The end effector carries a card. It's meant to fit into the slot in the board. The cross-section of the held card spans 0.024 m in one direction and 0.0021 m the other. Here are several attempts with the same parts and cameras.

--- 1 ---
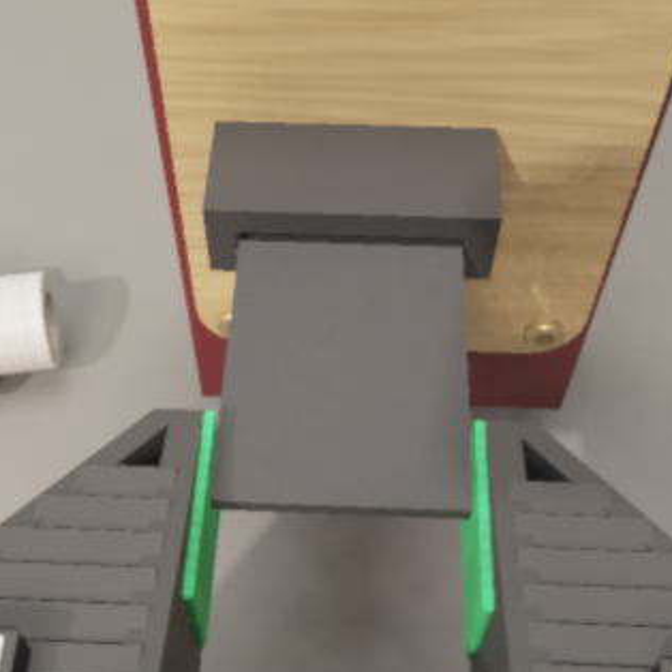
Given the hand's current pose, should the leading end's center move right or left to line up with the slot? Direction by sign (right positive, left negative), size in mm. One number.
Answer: 0.0

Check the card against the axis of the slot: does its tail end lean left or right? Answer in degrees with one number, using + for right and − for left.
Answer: 0

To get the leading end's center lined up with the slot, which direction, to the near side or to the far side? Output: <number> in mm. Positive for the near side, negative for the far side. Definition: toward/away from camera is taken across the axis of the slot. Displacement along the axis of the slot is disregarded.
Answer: 0.0

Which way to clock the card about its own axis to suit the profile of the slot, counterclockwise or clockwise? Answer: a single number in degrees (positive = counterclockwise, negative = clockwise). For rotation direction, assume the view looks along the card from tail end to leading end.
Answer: 0

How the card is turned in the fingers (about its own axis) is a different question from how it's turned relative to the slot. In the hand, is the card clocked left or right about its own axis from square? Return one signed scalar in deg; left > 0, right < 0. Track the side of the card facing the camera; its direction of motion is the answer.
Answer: 0
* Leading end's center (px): [350, 249]
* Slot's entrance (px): [350, 245]
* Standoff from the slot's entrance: 0.5 mm

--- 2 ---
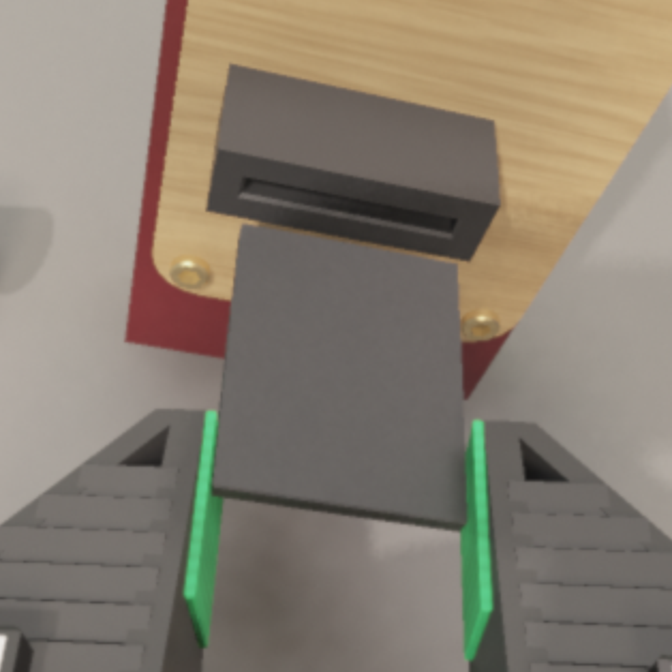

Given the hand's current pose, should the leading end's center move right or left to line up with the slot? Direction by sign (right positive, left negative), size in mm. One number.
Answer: 0.1

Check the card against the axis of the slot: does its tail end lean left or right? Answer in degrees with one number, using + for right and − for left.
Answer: 0

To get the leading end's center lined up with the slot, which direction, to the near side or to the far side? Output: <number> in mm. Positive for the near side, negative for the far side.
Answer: 0.0

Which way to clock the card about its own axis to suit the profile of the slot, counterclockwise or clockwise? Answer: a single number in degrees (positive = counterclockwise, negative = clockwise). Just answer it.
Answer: 0

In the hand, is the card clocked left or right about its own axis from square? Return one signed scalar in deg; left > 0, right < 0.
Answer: -13
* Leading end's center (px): [349, 248]
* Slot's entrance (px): [351, 208]
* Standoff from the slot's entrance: 6.0 mm

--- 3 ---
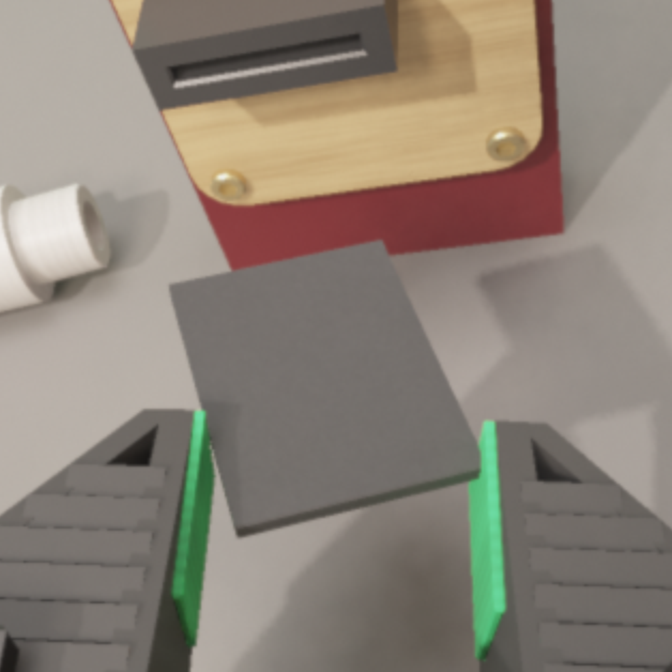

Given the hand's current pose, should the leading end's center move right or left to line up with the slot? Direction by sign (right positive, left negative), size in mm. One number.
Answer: -3.7

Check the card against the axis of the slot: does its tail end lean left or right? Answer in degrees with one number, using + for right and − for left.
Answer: 18

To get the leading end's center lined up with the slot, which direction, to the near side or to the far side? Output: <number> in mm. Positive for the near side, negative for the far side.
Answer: 2.6

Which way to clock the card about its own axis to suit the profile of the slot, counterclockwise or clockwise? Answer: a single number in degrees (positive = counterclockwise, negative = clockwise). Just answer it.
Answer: 13

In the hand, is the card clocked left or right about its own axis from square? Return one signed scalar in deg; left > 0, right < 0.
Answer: 1
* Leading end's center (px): [276, 267]
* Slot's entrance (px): [264, 61]
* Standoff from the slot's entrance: 30.8 mm

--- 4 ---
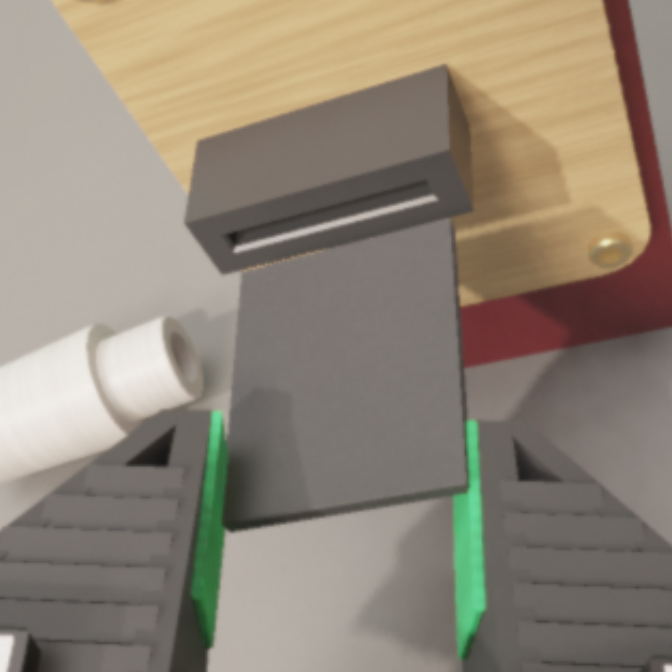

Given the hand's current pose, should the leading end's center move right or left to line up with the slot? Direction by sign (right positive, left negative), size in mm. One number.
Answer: -2.2

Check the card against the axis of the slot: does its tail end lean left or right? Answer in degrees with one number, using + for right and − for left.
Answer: 1

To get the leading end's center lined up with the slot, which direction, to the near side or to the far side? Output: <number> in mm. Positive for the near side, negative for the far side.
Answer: -1.3

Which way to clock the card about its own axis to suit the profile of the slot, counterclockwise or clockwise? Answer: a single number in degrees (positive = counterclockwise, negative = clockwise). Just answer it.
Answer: 1

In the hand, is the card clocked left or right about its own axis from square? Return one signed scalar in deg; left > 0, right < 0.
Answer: 22
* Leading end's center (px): [345, 250]
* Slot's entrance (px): [326, 217]
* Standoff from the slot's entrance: 6.0 mm

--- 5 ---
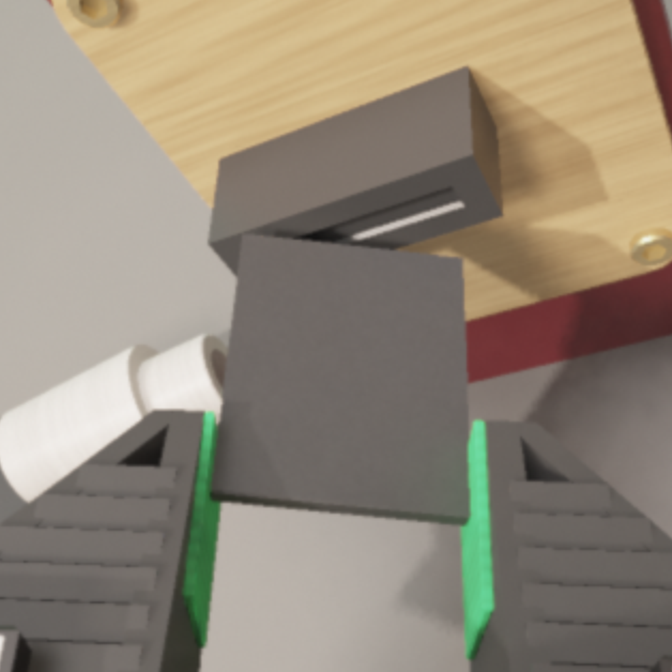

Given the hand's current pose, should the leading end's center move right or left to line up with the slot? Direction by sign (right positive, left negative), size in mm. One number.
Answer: -0.1

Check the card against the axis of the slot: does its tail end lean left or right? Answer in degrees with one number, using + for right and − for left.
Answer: 0

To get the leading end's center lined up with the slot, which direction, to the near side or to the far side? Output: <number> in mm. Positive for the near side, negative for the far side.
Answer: 0.1

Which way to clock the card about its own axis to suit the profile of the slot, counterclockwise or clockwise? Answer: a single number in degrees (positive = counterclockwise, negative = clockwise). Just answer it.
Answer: 33

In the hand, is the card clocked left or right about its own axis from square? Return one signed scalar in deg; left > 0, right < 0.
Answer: -6
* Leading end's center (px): [352, 251]
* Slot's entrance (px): [351, 230]
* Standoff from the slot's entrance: 3.0 mm

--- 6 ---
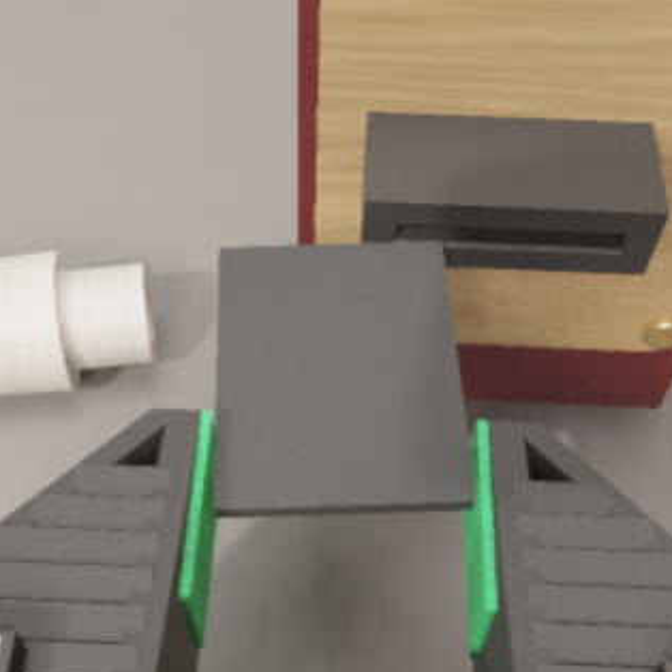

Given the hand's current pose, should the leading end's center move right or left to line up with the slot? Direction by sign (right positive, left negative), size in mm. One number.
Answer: 19.2

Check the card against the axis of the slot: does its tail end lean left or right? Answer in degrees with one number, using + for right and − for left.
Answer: 5

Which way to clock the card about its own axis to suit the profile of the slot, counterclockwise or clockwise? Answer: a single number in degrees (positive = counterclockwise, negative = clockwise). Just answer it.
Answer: -1

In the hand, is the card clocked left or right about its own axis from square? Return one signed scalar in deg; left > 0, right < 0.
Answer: 0
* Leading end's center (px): [330, 249]
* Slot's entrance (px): [509, 239]
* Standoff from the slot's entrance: 1.1 mm

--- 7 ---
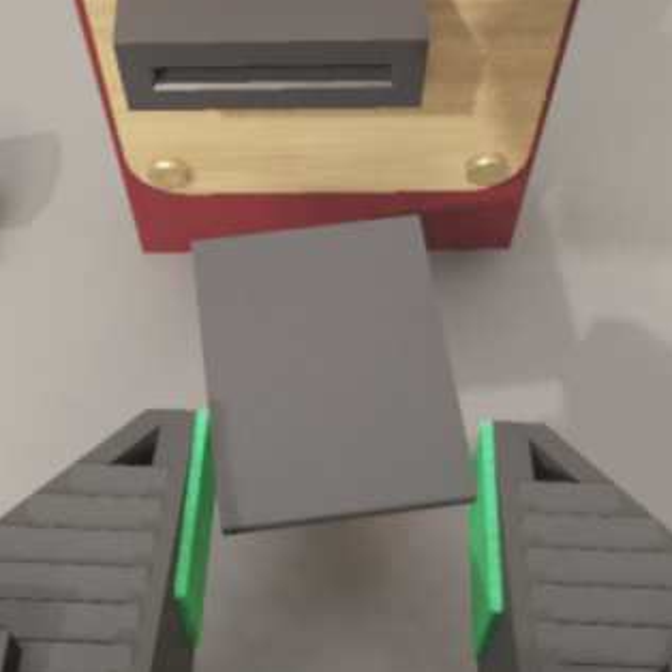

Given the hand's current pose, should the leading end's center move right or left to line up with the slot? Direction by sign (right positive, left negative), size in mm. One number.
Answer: -3.5

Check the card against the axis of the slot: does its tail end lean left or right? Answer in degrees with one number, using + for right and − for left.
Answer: 7

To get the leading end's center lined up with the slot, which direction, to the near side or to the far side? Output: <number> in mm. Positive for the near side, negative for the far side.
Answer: 8.7

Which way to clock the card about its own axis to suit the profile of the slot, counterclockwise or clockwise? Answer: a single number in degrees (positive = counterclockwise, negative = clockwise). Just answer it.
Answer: 0

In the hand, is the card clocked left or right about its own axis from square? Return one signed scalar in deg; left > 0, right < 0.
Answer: 0
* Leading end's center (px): [305, 232]
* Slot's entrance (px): [272, 77]
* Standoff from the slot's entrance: 13.2 mm

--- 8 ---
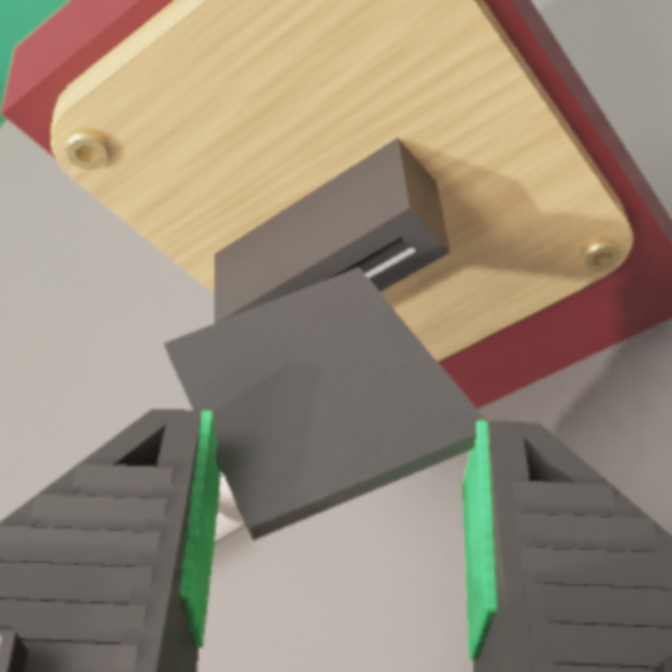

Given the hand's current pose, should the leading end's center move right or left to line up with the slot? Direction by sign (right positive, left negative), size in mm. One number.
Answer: 8.0

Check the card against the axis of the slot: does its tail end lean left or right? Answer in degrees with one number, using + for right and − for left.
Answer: 18

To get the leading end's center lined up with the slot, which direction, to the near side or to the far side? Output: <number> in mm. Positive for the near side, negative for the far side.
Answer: -11.5

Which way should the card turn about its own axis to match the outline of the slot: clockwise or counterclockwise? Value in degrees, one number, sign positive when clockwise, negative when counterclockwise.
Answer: -28

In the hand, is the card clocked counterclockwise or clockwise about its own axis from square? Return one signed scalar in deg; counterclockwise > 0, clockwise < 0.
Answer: 13
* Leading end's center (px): [264, 311]
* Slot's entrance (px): [328, 289]
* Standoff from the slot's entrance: 14.2 mm
